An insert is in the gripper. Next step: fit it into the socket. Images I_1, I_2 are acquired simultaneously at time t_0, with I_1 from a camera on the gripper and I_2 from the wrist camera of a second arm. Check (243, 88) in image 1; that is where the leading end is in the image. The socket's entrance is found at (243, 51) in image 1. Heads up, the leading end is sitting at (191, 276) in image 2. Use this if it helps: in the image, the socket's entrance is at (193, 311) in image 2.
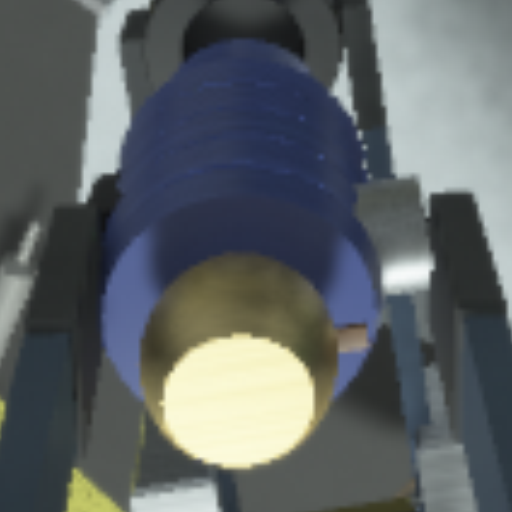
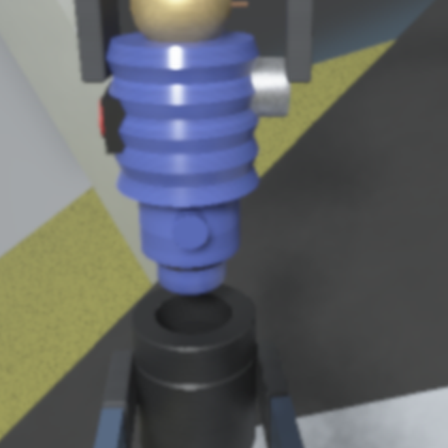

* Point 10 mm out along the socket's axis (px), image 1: (242, 79)
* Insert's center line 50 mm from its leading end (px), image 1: (240, 283)
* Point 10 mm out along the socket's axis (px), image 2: (192, 275)
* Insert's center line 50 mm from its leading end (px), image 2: (184, 68)
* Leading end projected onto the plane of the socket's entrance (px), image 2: (193, 314)
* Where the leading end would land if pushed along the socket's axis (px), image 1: (243, 58)
